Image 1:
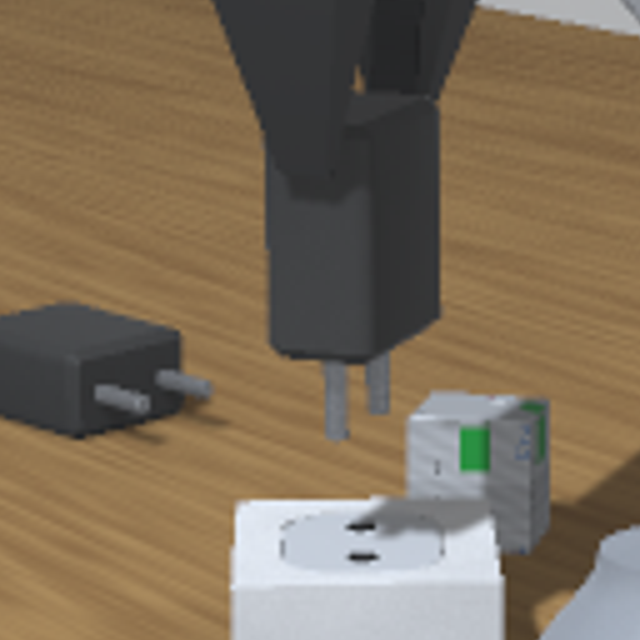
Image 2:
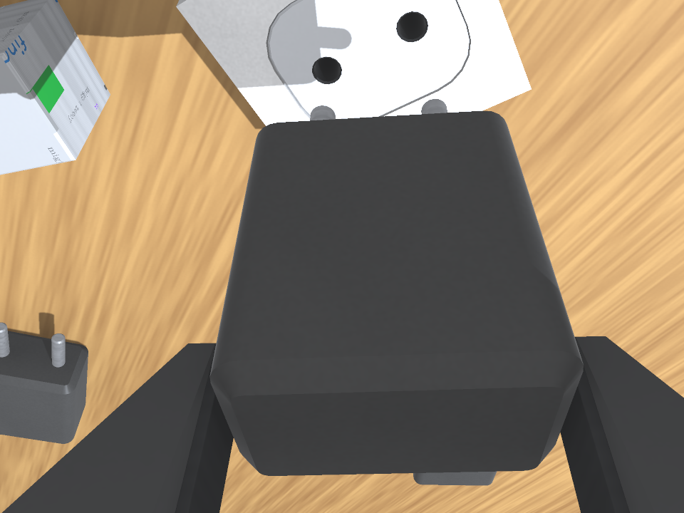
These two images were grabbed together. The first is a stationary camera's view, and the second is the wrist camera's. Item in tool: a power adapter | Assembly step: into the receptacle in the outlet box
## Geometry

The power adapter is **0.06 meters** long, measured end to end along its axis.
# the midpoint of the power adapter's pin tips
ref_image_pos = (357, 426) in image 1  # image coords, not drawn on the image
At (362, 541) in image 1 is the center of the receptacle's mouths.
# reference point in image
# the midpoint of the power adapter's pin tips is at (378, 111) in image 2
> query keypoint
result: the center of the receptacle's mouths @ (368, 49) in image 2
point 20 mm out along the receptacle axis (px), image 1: (360, 439)
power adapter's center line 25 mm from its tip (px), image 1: (355, 295)
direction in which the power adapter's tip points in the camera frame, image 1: [0.02, 0.96, 0.26]
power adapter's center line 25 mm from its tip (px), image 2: (383, 207)
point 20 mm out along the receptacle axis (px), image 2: (370, 103)
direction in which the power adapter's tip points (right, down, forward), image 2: [0.01, -0.72, 0.70]
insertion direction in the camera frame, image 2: [0.01, -0.72, 0.70]
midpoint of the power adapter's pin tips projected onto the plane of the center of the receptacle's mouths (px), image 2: (374, 48)
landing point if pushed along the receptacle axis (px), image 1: (360, 543)
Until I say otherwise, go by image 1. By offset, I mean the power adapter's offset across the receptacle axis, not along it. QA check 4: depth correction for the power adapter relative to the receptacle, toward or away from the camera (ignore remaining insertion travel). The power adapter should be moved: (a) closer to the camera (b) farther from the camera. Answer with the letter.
b
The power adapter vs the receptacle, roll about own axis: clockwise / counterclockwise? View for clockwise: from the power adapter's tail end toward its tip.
clockwise
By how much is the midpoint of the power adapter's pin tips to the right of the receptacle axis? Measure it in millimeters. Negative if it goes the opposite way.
0
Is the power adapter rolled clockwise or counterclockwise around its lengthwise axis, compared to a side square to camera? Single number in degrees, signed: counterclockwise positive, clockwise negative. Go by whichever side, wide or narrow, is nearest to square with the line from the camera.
-24
